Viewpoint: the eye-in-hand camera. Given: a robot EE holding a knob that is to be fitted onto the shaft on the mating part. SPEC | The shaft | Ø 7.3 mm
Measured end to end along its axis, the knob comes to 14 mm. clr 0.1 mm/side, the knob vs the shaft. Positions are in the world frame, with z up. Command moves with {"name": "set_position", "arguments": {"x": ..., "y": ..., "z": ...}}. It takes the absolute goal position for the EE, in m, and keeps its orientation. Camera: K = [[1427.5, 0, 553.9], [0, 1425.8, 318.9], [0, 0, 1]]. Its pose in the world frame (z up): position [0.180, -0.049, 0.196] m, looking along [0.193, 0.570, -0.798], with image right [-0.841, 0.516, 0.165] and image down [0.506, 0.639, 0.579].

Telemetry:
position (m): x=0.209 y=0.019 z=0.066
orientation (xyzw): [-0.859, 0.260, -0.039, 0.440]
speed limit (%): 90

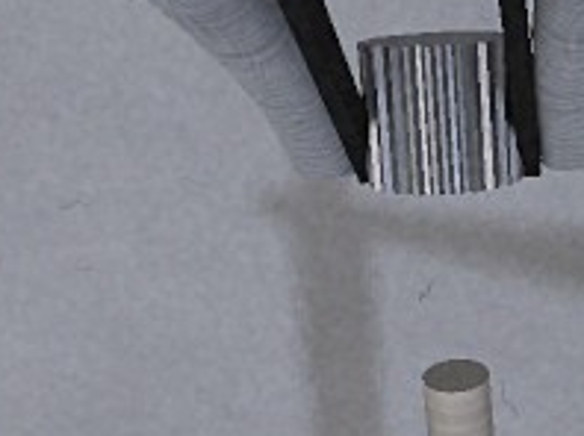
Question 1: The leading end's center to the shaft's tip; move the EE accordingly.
{"name": "set_position", "arguments": {"x": 0.221, "y": 0.038, "z": 0.069}}
